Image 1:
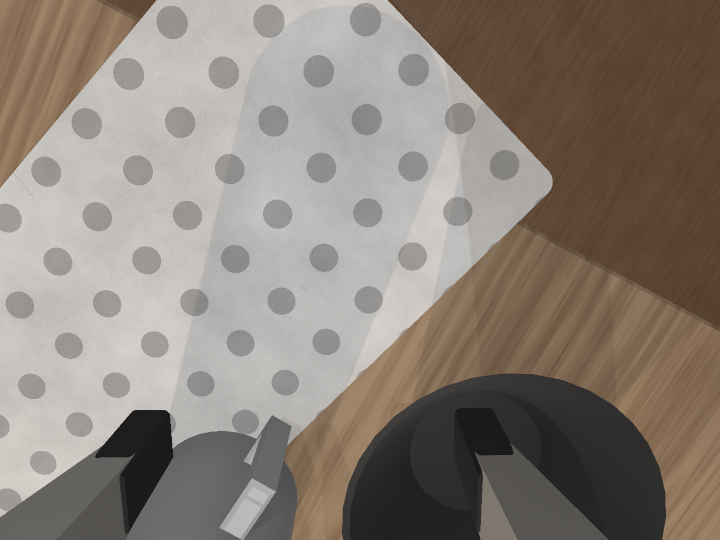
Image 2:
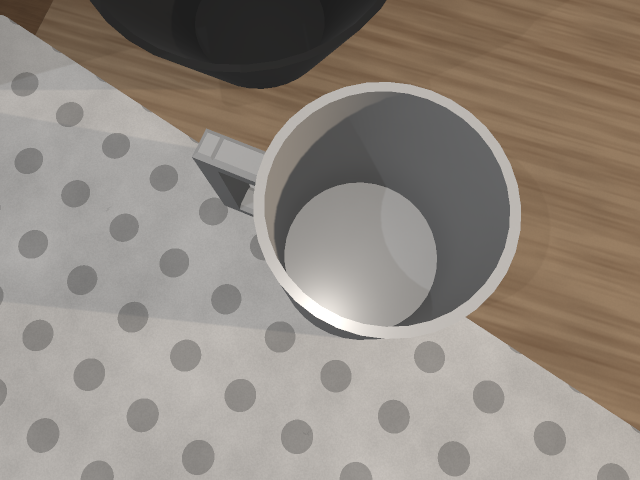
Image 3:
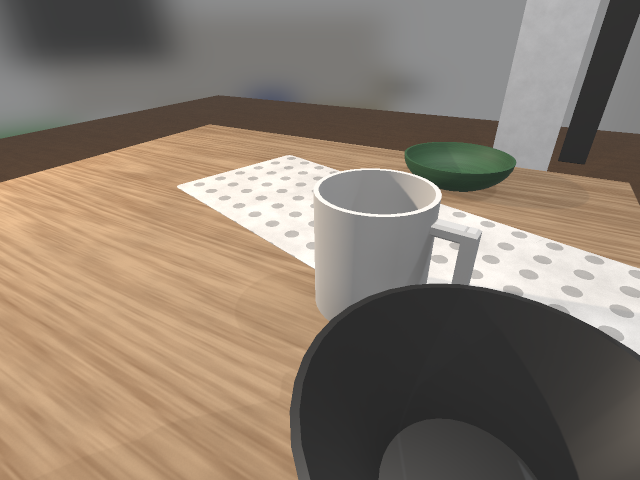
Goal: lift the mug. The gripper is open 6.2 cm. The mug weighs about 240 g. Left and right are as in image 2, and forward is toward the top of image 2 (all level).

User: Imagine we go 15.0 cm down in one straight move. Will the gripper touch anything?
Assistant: No.
